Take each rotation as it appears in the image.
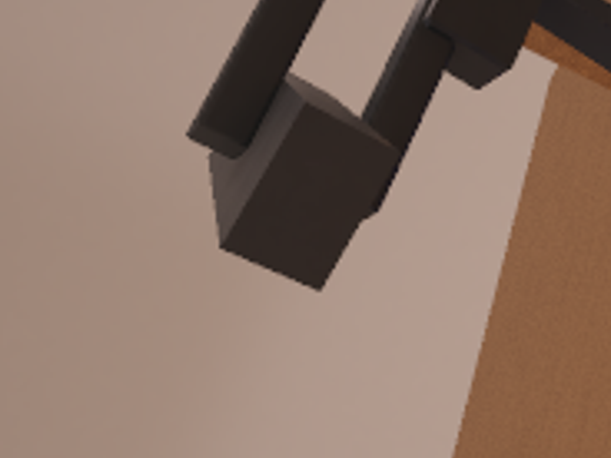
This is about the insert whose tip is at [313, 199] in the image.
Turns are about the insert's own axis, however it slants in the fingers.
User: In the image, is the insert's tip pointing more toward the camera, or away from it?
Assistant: Toward
